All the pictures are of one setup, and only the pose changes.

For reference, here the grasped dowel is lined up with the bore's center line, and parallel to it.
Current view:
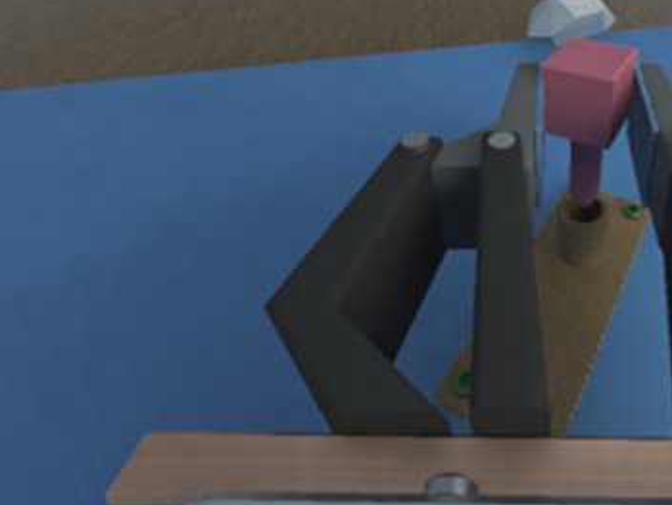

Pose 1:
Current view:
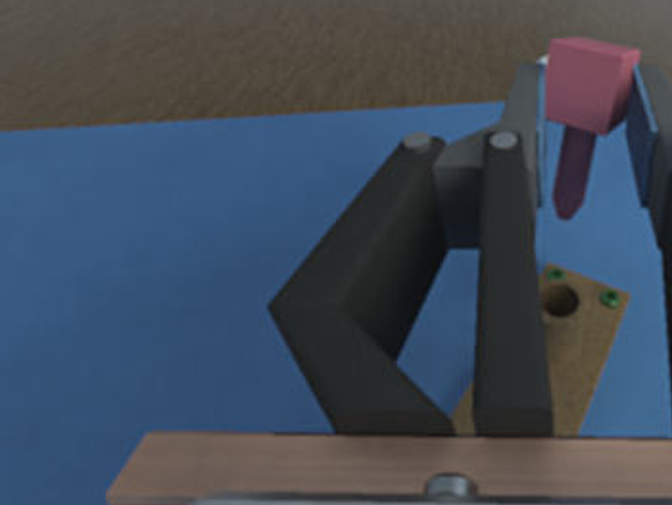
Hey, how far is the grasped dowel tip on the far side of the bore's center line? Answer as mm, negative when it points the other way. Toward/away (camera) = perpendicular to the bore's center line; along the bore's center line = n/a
4.8
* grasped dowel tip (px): (564, 216)
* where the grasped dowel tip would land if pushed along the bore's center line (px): (559, 285)
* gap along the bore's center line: 25.1 mm

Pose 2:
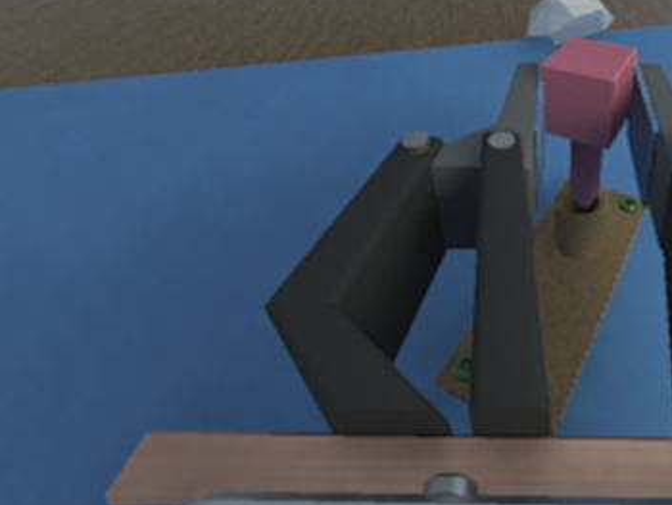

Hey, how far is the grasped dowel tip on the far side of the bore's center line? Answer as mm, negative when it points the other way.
-3.9
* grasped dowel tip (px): (584, 202)
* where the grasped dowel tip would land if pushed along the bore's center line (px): (583, 210)
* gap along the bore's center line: 3.2 mm
